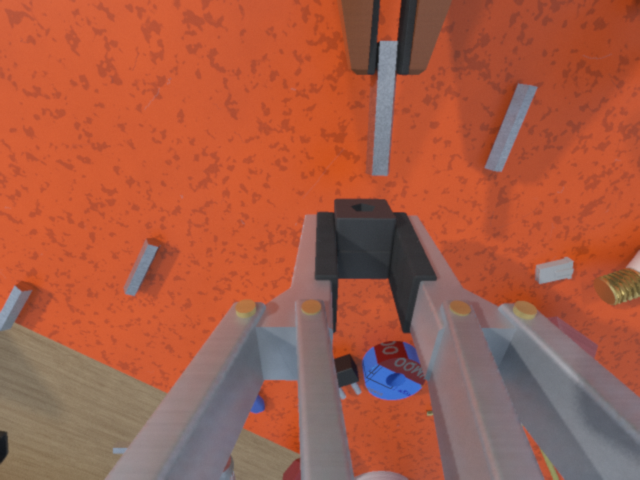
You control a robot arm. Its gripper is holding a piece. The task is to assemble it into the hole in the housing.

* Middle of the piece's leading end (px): (377, 174)
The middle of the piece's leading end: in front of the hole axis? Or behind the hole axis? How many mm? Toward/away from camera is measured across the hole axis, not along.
Behind, 1 mm
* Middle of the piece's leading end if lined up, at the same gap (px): (365, 174)
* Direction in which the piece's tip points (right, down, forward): [0.00, 0.94, 0.35]
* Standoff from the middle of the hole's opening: 12 mm
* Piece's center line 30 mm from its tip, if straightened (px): (386, 74)
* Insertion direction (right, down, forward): [-0.01, 0.90, 0.44]
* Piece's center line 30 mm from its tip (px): (384, 75)
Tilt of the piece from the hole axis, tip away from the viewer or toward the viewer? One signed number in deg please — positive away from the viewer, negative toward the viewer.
-6
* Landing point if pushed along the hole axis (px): (375, 207)
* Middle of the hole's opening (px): (363, 207)
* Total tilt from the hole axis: 6 degrees
